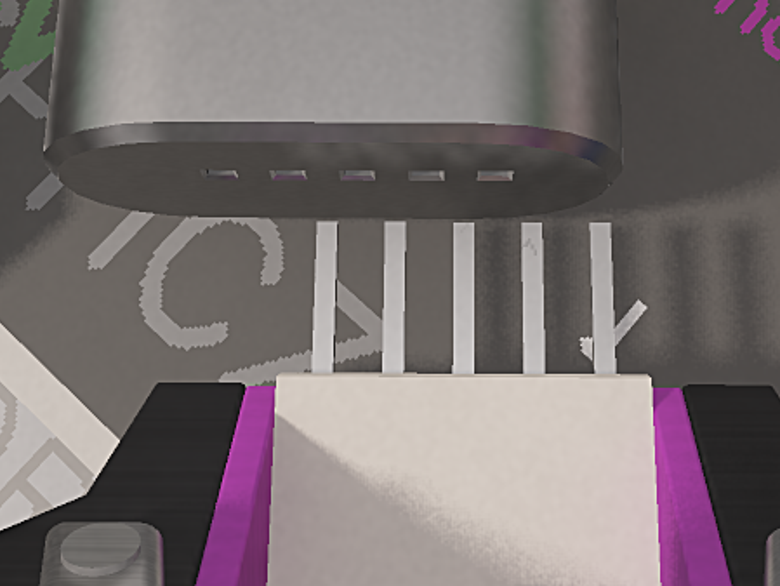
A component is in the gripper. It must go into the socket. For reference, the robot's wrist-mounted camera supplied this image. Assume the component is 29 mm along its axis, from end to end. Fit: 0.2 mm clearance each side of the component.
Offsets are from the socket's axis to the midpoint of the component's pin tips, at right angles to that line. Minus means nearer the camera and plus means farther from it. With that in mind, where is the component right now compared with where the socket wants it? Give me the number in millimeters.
+3 mm
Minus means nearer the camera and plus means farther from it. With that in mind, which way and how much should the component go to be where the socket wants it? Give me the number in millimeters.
-3 mm
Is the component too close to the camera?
No.
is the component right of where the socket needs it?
yes
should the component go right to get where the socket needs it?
no
